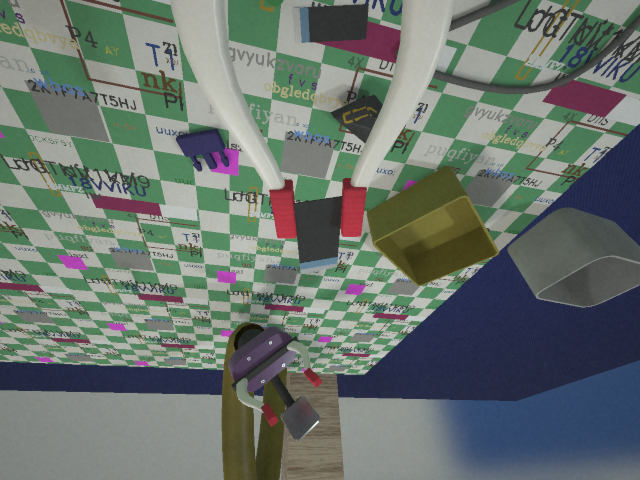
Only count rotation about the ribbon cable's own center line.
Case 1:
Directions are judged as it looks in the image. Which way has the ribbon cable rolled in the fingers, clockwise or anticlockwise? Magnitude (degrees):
11 degrees anticlockwise
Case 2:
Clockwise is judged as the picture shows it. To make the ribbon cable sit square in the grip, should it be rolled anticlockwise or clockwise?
Clockwise
